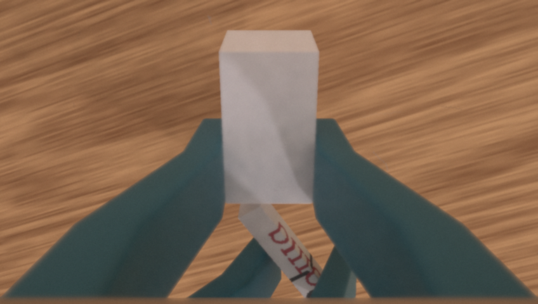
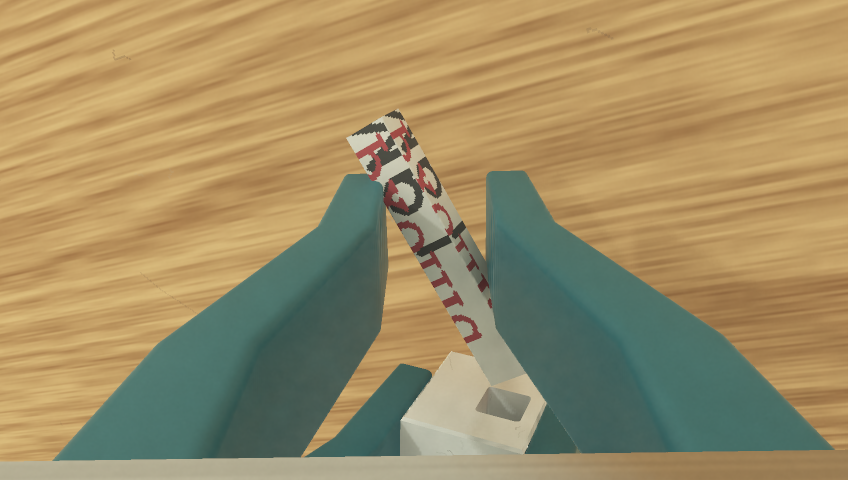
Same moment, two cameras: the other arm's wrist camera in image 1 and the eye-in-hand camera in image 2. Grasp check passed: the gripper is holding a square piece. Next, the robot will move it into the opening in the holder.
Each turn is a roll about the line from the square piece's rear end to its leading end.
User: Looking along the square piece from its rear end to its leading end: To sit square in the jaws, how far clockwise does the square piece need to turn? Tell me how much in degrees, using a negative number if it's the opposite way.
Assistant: -22
